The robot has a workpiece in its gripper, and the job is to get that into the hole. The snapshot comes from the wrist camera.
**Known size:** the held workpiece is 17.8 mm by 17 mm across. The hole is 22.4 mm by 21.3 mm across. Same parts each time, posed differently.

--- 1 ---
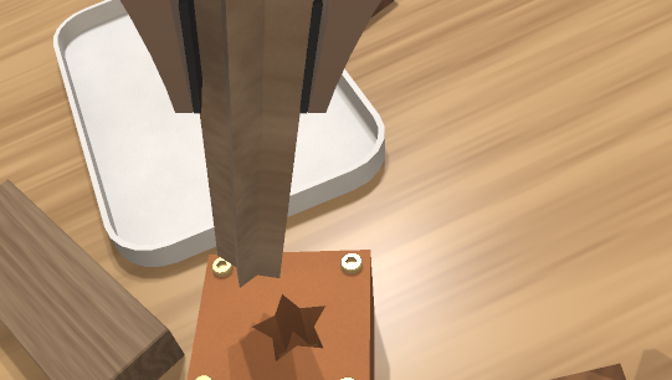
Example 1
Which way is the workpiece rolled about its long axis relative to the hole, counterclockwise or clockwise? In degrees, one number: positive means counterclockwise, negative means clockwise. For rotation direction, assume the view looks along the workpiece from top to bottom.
2
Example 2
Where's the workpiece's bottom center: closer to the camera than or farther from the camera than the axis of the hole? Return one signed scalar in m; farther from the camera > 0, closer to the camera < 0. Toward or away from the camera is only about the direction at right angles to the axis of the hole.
0.012
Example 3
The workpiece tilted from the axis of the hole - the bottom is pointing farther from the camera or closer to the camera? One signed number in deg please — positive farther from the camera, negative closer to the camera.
16
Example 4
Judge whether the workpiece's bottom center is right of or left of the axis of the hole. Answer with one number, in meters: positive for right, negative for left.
-0.005

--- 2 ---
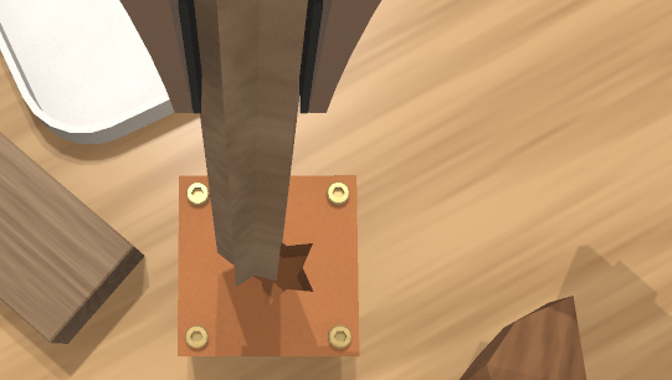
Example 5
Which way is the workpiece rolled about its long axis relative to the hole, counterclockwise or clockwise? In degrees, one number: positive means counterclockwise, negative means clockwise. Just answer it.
-9
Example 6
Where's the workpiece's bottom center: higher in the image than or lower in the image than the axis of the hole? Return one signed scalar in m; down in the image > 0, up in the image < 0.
-0.002
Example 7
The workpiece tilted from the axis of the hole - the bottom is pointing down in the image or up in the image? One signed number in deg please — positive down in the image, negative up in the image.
14
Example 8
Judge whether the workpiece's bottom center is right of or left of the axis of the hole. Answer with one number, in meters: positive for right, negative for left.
-0.008

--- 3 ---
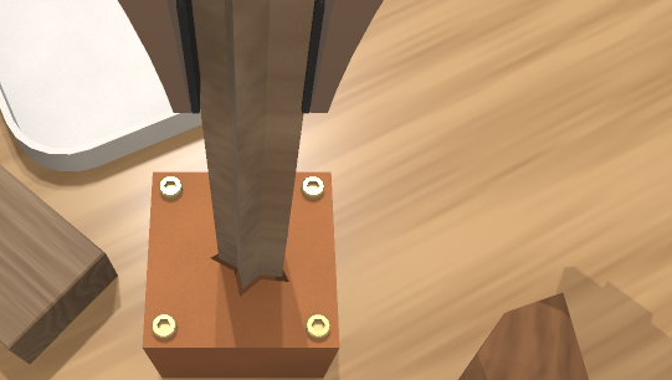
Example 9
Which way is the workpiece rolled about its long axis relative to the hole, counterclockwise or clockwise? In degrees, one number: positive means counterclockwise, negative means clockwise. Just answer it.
0
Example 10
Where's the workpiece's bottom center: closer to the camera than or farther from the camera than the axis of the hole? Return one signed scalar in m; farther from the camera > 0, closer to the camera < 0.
0.000
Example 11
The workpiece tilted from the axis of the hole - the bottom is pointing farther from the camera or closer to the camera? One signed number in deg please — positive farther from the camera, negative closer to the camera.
0
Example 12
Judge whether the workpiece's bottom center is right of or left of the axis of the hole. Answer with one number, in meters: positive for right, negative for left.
0.000

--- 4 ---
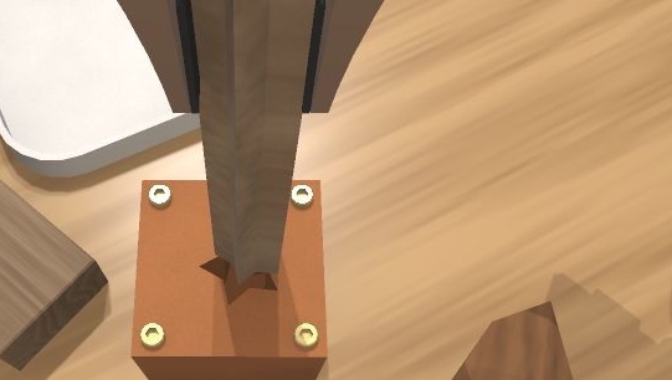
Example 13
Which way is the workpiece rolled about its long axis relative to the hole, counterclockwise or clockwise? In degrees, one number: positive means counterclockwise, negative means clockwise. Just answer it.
0
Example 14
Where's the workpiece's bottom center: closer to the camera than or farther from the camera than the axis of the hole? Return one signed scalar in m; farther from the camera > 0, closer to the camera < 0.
0.003
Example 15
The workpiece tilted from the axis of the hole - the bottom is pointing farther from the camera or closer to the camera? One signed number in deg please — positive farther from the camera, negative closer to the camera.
0
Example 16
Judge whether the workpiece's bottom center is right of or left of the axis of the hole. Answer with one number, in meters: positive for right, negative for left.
0.002

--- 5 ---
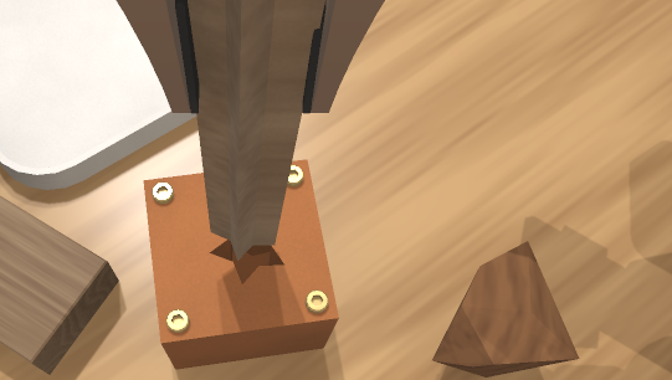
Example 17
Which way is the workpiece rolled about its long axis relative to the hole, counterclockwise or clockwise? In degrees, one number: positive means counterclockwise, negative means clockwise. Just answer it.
-2
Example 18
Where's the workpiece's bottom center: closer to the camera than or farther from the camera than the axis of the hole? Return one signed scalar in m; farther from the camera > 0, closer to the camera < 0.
0.000
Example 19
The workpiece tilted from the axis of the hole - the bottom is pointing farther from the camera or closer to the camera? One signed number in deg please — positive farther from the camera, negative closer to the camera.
5
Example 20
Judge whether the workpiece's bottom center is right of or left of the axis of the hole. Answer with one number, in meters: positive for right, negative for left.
-0.001

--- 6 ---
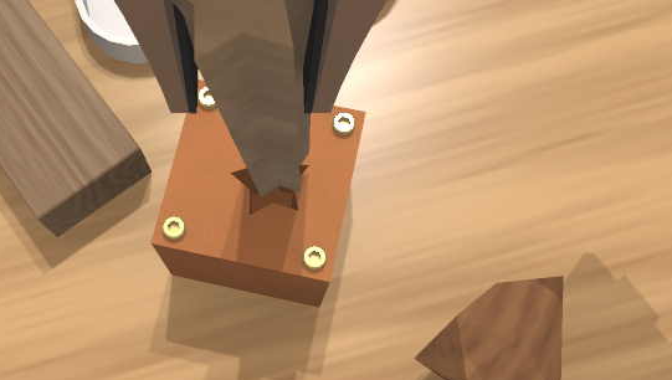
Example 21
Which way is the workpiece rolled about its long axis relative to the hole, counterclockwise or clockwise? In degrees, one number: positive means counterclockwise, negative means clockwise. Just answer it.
0
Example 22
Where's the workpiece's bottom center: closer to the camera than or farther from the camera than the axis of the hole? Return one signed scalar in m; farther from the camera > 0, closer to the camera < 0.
0.002
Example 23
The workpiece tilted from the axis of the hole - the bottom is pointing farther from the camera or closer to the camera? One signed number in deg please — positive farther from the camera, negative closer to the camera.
13
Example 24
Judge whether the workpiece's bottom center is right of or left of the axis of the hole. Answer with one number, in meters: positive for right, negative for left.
0.002

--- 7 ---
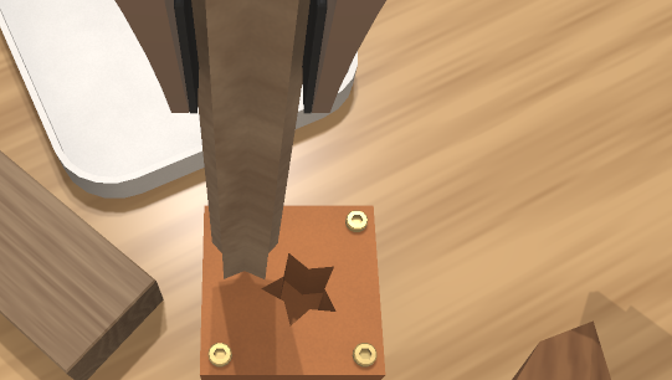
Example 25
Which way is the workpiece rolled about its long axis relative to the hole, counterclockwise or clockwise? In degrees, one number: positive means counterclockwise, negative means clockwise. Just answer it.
-19
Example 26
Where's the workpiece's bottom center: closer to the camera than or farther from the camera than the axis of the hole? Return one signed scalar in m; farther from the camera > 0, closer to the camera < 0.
0.004
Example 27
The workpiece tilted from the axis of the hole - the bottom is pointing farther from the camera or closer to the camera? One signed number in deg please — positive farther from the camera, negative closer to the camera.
1
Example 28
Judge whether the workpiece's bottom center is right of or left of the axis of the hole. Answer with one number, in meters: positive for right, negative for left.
-0.017

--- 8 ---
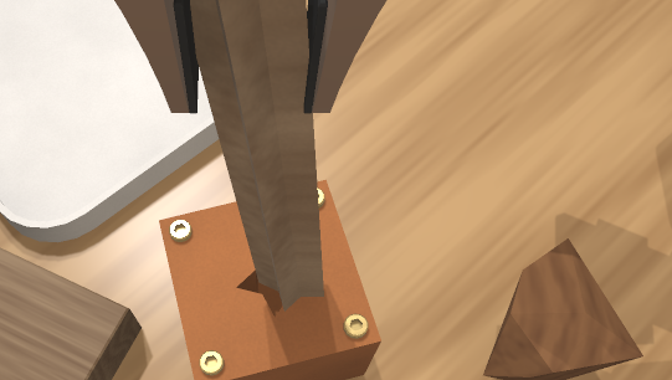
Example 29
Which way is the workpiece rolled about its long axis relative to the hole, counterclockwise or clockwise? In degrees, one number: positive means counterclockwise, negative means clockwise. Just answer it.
-13
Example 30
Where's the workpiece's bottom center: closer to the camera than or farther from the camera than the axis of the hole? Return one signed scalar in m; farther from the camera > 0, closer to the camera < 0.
-0.004
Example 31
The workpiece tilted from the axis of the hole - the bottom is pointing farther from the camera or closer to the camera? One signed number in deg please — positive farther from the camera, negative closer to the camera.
-3
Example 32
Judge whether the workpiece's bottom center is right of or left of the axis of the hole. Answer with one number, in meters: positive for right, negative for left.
0.005
